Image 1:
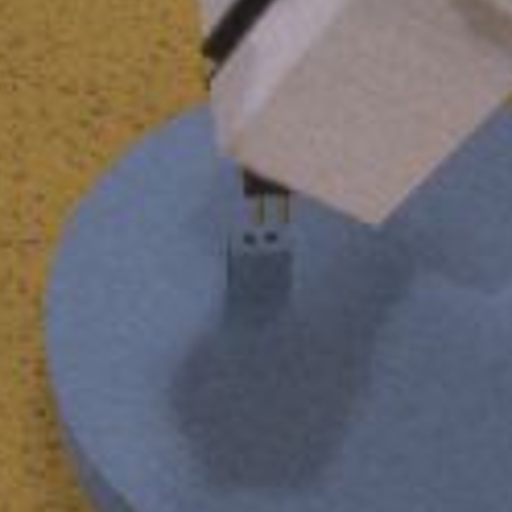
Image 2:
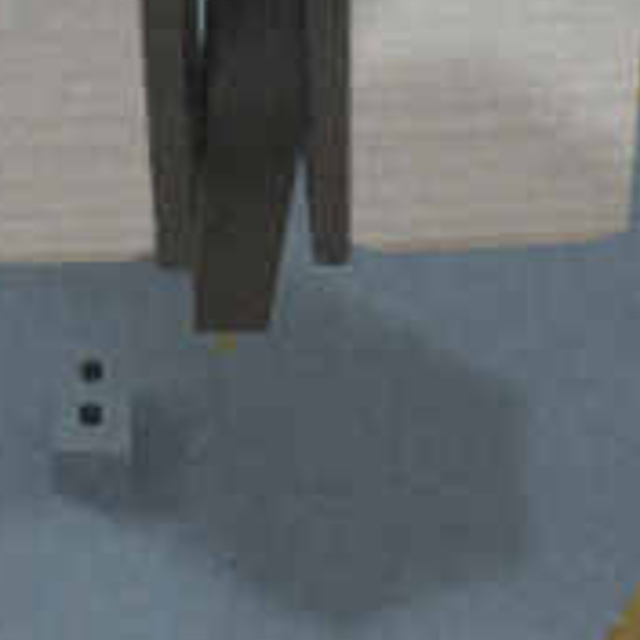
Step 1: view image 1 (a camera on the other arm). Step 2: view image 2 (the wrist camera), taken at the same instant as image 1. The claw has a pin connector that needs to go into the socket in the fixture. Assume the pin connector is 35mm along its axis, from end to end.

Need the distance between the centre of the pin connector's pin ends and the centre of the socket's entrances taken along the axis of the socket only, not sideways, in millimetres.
14
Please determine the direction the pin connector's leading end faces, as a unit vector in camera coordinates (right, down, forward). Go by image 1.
[0.05, 0.67, 0.74]
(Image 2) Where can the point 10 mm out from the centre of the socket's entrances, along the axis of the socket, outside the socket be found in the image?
[90, 342]
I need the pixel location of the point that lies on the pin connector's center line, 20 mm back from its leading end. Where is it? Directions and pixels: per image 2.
[239, 179]
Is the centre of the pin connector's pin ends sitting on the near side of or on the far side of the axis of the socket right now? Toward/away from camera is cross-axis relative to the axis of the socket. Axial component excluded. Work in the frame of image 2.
far side
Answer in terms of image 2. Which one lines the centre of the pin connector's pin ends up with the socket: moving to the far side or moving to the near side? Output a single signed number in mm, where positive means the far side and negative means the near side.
-1
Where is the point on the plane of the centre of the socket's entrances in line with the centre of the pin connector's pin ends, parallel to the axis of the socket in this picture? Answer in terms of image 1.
[267, 283]
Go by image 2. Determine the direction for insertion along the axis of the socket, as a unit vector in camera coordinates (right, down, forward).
[-0.07, 0.57, 0.82]
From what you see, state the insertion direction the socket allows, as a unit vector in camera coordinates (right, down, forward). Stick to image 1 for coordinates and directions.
[0.05, 0.65, 0.76]
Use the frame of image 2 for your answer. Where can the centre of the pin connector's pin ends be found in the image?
[223, 323]
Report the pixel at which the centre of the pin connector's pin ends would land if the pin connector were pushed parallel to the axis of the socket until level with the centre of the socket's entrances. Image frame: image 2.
[210, 392]
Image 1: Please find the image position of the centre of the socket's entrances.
[260, 238]
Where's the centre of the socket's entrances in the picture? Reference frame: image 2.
[91, 392]
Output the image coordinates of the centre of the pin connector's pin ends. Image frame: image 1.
[270, 223]
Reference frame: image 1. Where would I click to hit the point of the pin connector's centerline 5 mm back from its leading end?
[272, 199]
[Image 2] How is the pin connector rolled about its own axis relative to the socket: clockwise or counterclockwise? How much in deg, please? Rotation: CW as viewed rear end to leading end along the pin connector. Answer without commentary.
0°
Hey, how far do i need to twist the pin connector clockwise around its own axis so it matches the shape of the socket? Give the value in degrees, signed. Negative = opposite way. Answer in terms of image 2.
0
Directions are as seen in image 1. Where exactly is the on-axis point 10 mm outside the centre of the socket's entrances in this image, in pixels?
[262, 194]
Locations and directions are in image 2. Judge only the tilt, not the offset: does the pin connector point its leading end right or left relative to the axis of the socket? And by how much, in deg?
2° right
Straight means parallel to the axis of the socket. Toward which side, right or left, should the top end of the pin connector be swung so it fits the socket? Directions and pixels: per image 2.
right
